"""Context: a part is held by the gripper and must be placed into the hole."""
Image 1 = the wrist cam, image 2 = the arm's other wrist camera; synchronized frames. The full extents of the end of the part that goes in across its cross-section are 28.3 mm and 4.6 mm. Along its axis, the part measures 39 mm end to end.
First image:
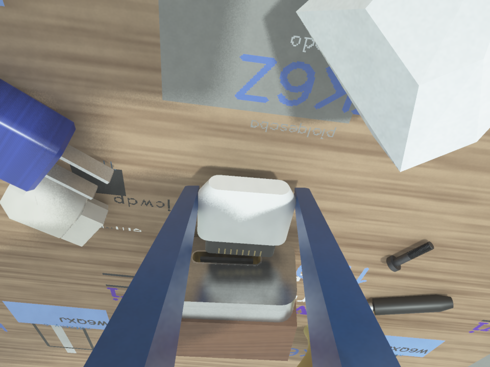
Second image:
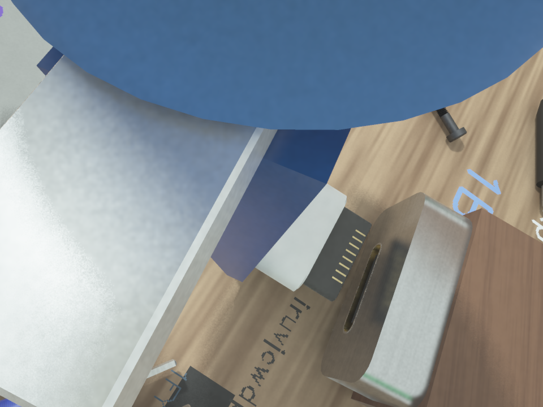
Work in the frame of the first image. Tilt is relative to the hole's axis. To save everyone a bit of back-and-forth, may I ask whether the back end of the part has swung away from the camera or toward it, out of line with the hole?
Away

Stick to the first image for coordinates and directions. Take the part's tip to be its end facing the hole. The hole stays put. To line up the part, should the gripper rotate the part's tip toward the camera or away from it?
Rotate the tip 2.7° away from the camera.

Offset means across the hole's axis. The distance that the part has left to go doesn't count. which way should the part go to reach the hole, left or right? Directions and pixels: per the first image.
left

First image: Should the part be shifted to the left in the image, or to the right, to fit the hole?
It should be shifted to the left.

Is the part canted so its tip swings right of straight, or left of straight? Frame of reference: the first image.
Left
